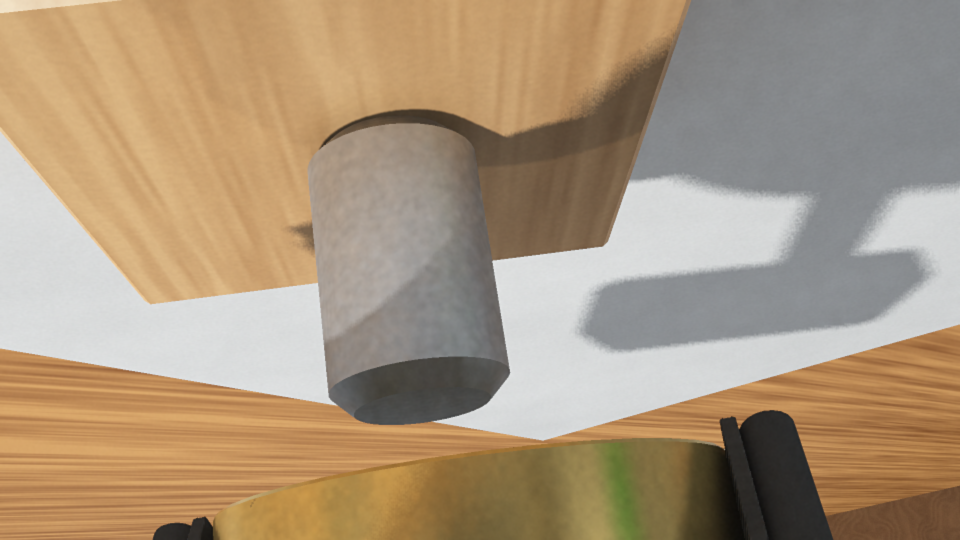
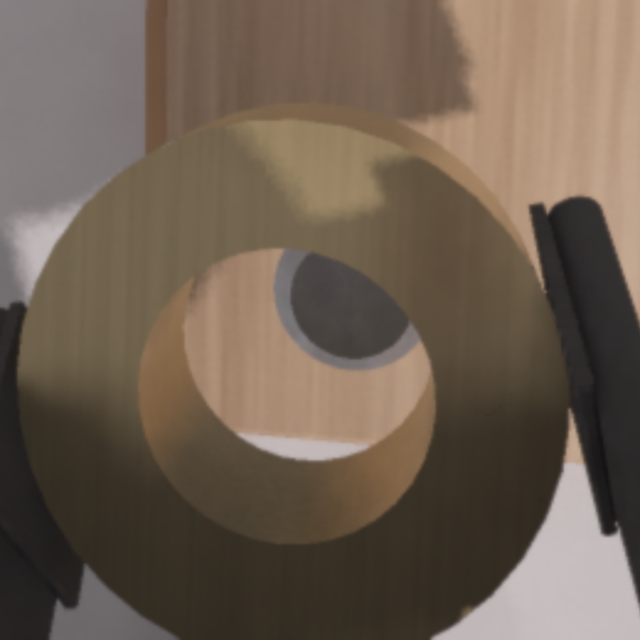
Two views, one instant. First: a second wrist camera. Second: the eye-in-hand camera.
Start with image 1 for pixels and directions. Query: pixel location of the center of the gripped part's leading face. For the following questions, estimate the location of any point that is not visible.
(472, 490)
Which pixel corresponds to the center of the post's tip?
(422, 407)
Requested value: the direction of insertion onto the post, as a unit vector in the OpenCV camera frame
[-0.14, -0.92, 0.36]
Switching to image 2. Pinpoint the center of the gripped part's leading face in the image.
(307, 336)
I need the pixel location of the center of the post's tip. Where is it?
(351, 298)
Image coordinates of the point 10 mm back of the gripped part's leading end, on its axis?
(292, 375)
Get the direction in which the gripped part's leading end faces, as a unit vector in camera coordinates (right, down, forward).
[0.13, -0.05, 0.99]
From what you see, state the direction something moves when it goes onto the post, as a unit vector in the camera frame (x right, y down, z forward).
[0.14, -0.09, 0.99]
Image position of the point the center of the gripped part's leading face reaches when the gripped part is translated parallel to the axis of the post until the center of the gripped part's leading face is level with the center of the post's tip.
(317, 307)
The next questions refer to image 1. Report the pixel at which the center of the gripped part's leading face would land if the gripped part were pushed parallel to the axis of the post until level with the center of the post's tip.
(460, 398)
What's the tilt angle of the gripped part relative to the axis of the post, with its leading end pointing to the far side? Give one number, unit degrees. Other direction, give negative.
-2
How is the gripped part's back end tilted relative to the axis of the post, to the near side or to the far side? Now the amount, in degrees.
far side, 2°
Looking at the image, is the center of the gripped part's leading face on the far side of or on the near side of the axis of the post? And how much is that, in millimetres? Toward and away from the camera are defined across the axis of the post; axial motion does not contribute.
near side, 1.0 mm
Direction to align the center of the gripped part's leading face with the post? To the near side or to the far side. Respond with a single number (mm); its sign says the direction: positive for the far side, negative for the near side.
1.0
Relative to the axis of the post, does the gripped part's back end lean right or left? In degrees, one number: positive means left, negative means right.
1
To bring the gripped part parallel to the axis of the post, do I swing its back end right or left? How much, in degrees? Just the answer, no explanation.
right, 1°
